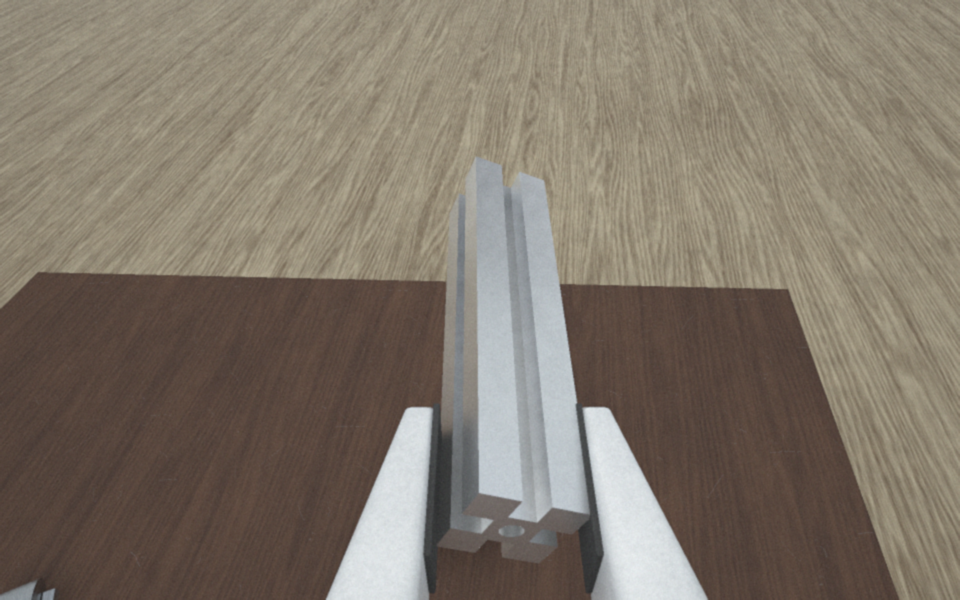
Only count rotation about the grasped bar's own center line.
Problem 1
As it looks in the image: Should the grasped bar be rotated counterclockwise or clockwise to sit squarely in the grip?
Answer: counterclockwise
